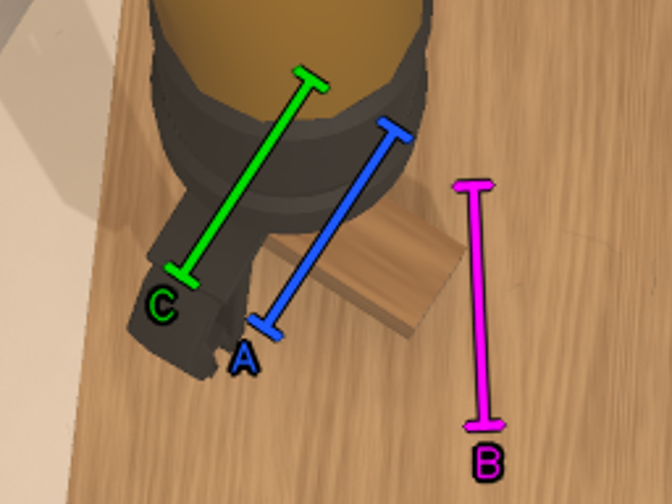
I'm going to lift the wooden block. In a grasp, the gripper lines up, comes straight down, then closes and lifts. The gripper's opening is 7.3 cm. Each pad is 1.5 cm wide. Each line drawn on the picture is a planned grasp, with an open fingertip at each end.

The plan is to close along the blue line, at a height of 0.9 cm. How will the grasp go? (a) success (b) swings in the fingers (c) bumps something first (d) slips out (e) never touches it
a
